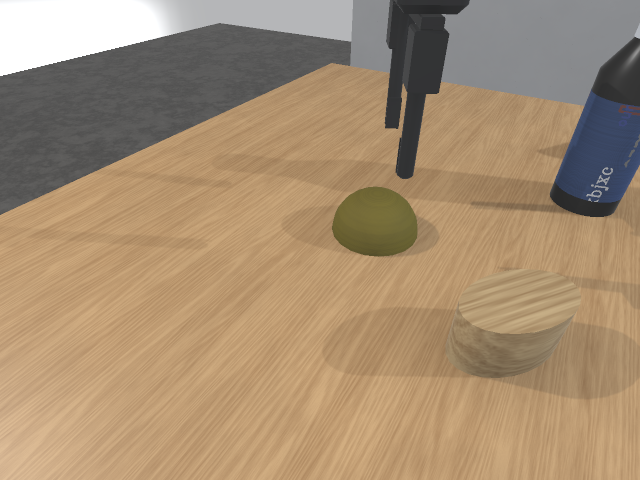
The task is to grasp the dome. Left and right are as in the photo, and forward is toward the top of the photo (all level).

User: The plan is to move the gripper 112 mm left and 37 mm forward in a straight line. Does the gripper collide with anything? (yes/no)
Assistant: no
